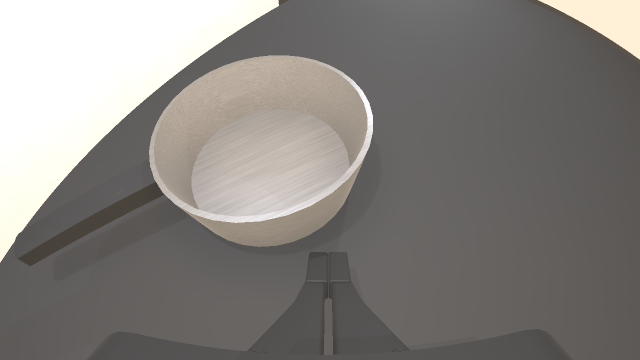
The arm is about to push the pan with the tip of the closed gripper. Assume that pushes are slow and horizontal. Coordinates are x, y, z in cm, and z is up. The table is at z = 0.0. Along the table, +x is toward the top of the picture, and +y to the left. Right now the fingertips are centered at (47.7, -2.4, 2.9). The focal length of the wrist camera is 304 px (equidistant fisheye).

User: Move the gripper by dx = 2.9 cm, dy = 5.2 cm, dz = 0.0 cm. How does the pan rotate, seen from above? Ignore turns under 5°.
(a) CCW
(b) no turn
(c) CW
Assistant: c

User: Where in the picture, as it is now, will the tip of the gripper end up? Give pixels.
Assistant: (239, 213)

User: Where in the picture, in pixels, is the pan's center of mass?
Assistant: (252, 156)

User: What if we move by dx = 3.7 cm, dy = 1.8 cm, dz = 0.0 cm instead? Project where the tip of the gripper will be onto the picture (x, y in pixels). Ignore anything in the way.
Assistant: (296, 200)

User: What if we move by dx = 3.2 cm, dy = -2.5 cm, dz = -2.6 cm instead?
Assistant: (365, 226)

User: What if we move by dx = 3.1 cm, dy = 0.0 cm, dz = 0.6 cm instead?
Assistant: (327, 203)
